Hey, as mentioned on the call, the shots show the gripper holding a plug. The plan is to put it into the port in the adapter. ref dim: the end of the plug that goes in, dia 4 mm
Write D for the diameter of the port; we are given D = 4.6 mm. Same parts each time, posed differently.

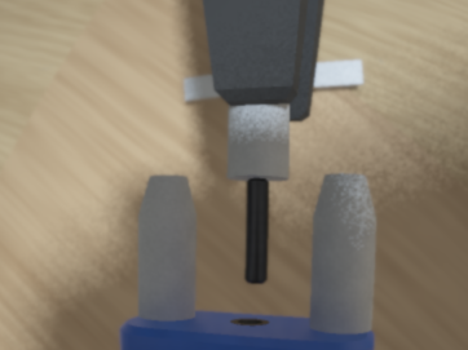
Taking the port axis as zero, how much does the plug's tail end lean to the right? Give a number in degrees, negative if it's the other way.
0
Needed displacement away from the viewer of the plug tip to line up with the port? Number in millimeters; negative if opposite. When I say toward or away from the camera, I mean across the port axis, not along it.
0.7
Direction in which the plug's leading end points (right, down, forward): [-0.02, 1.00, 0.09]

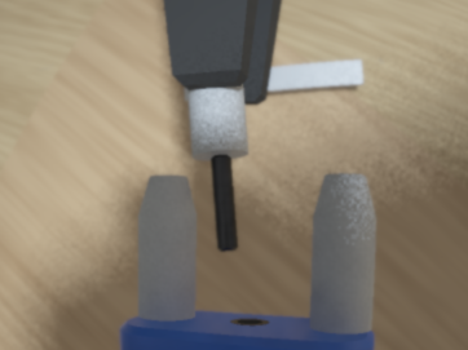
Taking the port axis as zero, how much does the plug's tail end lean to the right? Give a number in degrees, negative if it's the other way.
-5
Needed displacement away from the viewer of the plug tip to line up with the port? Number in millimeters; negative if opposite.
-6.4
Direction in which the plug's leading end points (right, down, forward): [0.08, 1.00, 0.06]

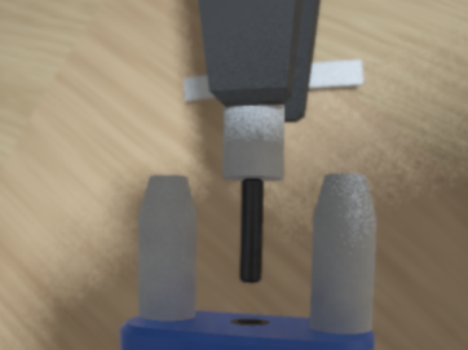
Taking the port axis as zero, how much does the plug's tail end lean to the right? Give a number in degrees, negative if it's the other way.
0
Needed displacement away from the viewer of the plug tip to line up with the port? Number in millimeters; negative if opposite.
-0.1
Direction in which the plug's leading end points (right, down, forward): [-0.02, 1.00, 0.09]

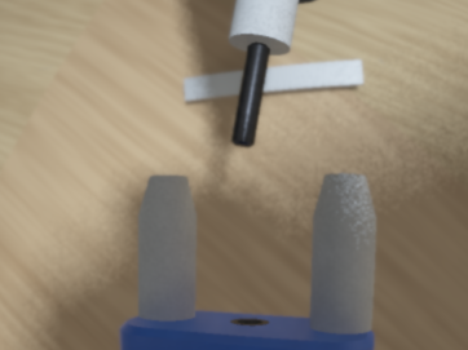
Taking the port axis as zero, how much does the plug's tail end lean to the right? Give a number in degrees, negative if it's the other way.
9
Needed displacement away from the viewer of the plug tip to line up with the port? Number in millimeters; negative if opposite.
4.0
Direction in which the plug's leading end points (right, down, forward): [-0.17, 0.98, 0.13]
